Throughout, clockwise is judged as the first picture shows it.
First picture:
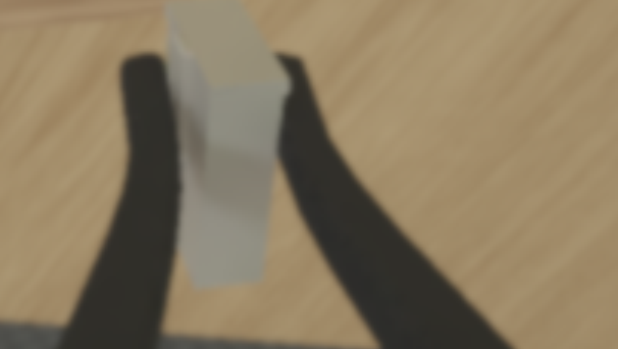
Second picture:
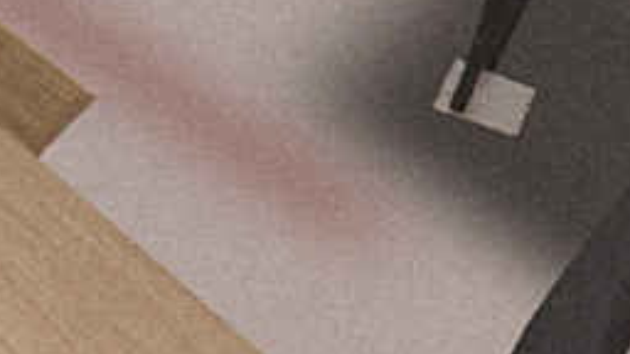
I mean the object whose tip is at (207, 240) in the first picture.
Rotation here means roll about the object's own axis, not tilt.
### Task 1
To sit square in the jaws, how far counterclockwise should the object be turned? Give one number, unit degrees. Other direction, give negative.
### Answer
-9
